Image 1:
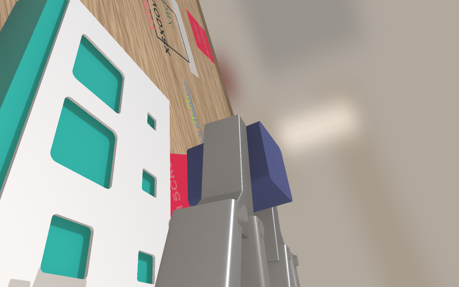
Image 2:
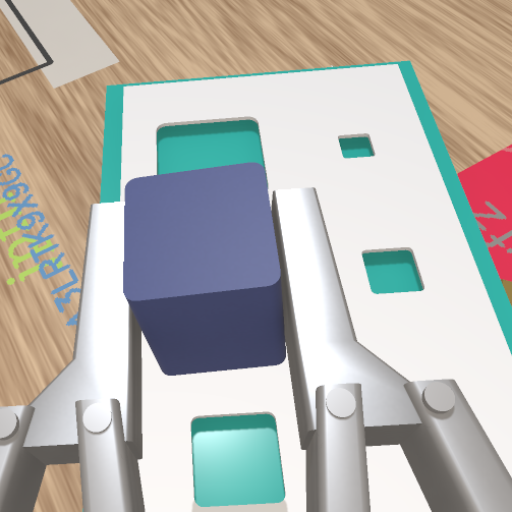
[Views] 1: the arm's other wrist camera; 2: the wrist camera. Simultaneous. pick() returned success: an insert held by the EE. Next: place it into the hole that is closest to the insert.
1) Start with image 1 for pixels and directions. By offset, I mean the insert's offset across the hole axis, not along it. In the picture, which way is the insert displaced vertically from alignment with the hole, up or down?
Up
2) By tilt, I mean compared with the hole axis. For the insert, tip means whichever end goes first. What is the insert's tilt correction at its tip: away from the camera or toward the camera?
The tip needs 5.3° toward the camera.
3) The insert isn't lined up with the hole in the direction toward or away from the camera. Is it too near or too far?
Too far
